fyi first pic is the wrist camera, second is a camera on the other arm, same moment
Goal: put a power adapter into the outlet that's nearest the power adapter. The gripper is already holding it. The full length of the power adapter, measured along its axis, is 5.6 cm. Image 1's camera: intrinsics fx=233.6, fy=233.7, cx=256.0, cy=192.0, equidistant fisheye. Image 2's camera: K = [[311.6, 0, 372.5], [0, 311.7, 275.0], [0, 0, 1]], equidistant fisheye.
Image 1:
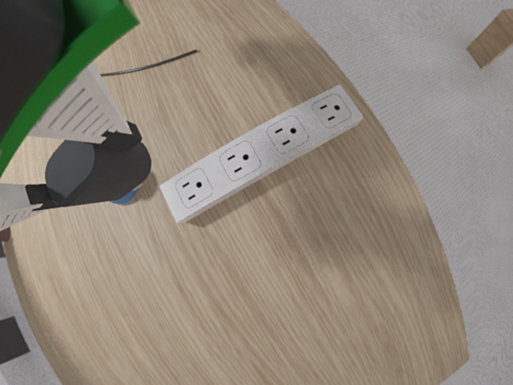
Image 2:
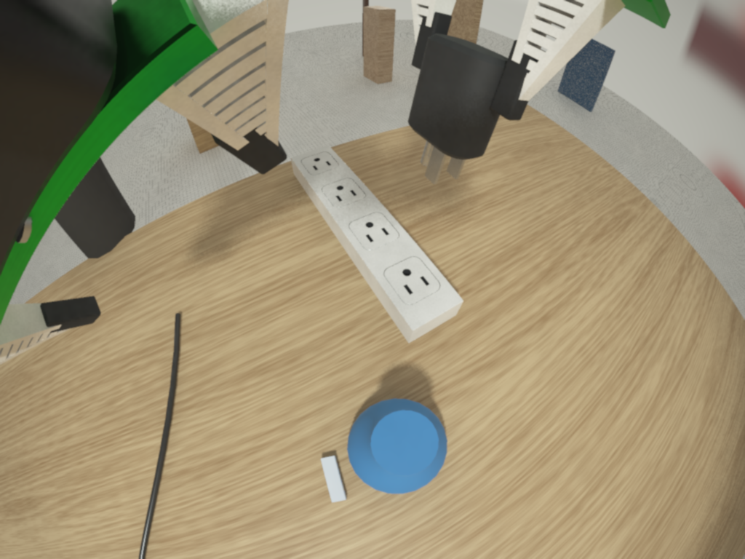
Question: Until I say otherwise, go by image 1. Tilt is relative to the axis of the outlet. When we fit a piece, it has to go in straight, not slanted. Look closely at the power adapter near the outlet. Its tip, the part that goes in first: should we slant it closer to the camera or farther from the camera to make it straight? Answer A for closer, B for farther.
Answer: A
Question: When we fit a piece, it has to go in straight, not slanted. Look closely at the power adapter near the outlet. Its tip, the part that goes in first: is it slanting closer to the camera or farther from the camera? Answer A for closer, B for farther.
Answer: B
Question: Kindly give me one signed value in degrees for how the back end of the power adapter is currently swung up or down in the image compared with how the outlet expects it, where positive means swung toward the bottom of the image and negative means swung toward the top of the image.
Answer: +7°
